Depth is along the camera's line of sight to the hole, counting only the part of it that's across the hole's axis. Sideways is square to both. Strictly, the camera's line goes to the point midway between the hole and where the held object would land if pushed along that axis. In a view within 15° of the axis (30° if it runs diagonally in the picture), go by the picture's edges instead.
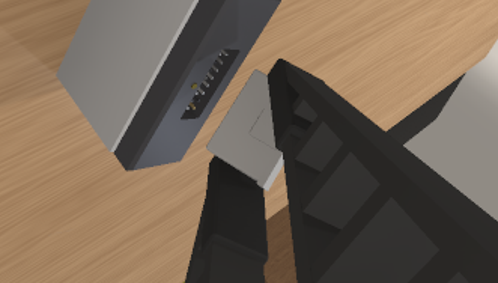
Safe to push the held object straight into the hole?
Not yet. Swing the held object's back end 16° left and 7° toward the camera, pivoting on its leading end. Turn it 30° counterclockwise, as seen from its back end. Then guide it straight in.

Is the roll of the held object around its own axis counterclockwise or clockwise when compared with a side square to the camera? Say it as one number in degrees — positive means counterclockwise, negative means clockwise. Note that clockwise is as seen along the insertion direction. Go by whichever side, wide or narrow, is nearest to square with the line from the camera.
-7

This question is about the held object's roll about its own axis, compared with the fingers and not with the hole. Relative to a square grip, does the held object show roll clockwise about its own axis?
Yes

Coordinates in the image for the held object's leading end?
[233, 111]

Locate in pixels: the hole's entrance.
[209, 85]

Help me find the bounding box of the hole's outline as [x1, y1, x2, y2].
[179, 48, 241, 120]

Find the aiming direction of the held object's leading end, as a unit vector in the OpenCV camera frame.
[-0.83, -0.44, 0.35]

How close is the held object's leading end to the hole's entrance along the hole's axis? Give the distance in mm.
11.8 mm

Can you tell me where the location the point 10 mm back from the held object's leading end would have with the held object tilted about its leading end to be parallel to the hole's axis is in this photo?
[255, 134]

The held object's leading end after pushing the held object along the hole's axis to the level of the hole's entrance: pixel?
[209, 85]
